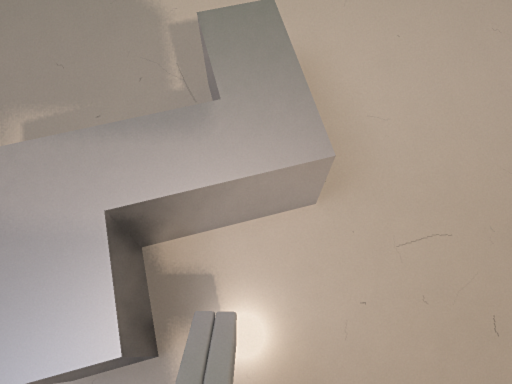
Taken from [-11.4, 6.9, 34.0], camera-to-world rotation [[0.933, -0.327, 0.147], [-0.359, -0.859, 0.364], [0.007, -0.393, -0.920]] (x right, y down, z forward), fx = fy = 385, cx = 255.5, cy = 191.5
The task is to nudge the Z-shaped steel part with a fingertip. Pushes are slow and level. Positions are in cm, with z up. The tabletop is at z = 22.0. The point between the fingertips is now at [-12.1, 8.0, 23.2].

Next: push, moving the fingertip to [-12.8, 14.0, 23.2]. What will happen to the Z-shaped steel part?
It slides, and turns clockwise by about 30° (seen from above).
